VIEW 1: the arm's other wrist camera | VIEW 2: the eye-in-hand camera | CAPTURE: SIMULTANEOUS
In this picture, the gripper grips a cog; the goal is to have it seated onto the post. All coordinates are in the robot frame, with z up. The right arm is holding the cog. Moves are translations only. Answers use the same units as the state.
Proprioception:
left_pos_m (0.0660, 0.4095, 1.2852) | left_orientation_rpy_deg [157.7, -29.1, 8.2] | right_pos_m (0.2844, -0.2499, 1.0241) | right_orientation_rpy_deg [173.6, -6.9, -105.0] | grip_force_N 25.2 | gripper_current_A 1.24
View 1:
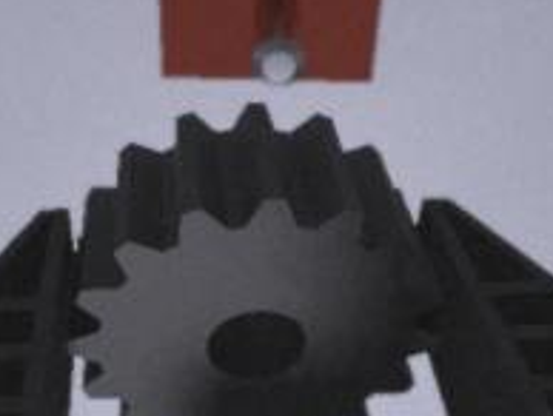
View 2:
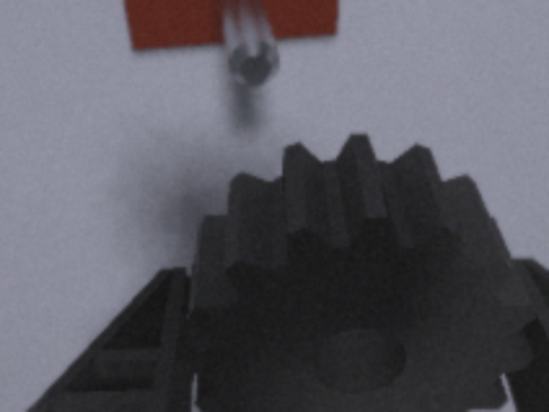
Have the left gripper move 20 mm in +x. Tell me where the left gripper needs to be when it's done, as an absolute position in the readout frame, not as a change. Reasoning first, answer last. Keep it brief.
Now at (0.0660, 0.4095, 1.2852)
Move by (0.0200, 0.0000, 0.0000)
x: 0.0660 + 0.0200 = 0.0860
y: 0.4095 + 0.0000 = 0.4095
z: 1.2852 + 0.0000 = 1.2852
Answer: (0.0860, 0.4095, 1.2852)
